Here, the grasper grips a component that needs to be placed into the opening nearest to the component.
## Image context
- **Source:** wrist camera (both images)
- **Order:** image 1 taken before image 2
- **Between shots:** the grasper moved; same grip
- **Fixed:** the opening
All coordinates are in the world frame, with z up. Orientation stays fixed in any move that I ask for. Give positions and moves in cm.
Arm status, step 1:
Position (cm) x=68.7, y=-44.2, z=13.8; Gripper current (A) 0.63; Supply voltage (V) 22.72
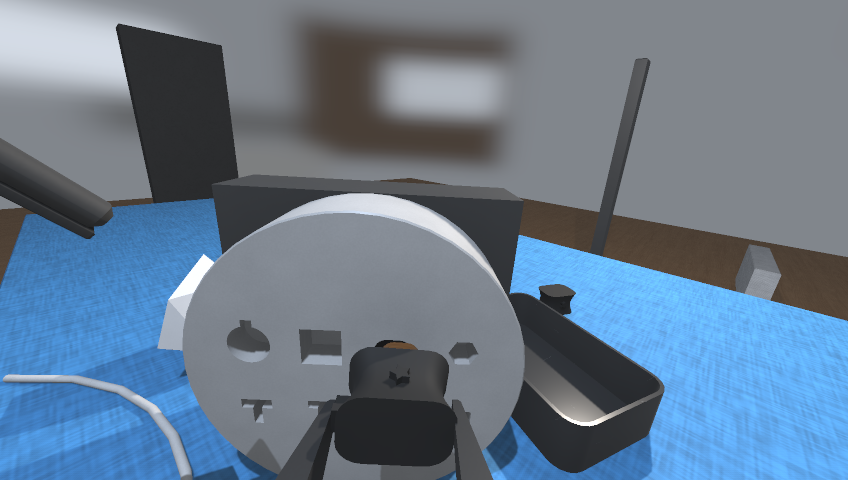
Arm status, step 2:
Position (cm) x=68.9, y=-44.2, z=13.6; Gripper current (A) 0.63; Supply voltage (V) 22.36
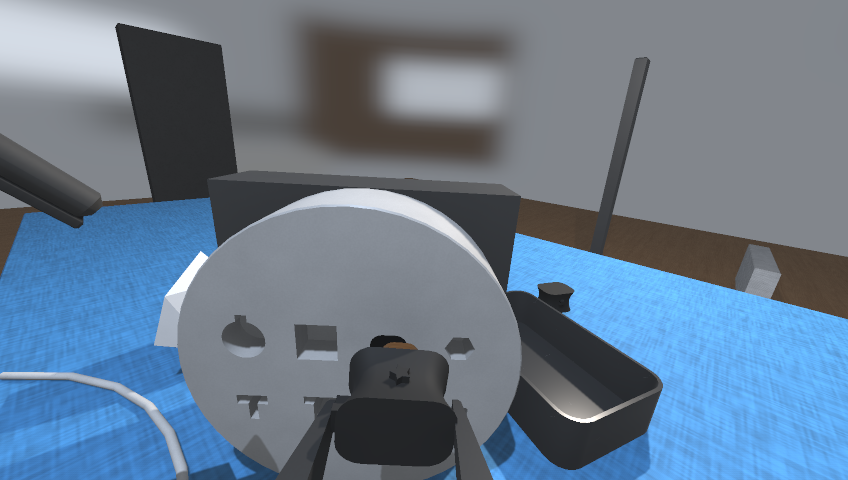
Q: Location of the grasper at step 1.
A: x=68.7, y=-44.2, z=13.8
